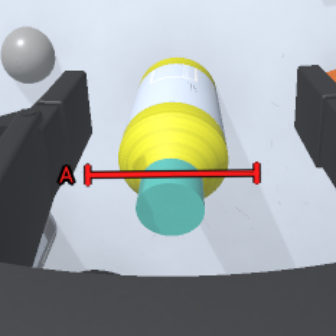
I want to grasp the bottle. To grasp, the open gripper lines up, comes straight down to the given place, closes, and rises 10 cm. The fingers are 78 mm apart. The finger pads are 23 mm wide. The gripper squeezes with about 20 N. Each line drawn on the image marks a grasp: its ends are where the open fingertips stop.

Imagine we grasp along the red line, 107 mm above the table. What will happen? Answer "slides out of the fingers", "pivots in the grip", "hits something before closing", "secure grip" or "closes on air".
secure grip
